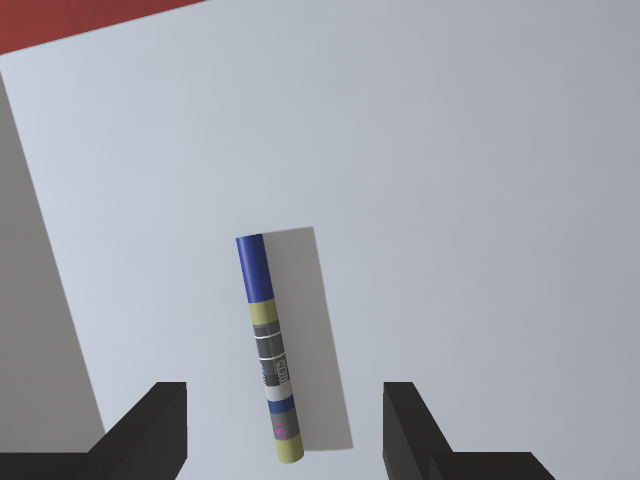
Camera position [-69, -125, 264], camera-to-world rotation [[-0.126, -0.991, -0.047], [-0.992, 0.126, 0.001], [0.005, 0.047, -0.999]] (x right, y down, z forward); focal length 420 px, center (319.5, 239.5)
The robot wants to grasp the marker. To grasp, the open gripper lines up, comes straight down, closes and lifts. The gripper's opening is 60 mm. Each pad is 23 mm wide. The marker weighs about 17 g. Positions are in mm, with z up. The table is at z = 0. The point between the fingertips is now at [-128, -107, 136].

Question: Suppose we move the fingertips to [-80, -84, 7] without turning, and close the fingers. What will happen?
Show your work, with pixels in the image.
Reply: Open fingertips: [206, 247] and [303, 247]
Their height above the table: 7 mm
Way in: clear.
The fingers overlap it by 10 mm from their tips.
Width at the pads: 18 mm
Once gripped, the pads press on it about 5° from head-on.
Weight: about 17 g
Center of mass: [270, 346], 62 mm horizontally from the middle of where it's gripped
The pads can hold that.
Answer: It's held firmly, and lifts cleanly.

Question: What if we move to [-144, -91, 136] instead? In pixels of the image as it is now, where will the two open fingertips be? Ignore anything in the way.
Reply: [147, 473] and [339, 473]

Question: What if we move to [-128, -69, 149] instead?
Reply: [39, 455] and [254, 455]

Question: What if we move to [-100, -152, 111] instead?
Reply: [320, 295] and [483, 295]

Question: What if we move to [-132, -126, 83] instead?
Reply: [271, 362] and [408, 362]

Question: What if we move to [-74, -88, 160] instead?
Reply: [54, 258] and [296, 258]
